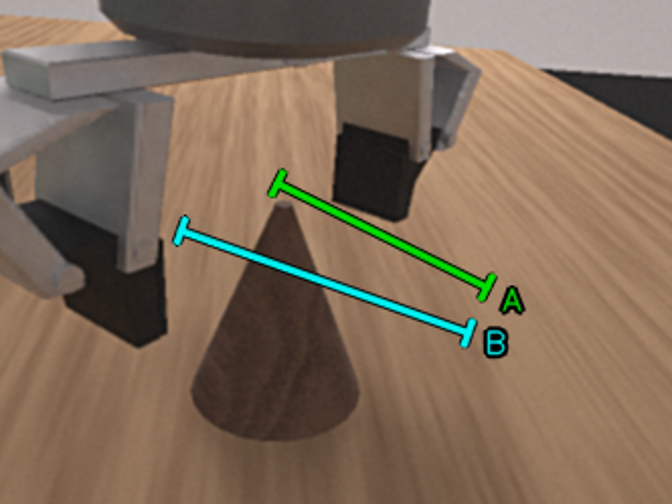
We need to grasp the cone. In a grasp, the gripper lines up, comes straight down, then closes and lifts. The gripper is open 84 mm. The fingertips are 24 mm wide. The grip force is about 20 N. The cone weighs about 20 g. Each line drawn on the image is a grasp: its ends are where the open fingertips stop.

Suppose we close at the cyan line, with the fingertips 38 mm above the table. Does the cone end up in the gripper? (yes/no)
yes
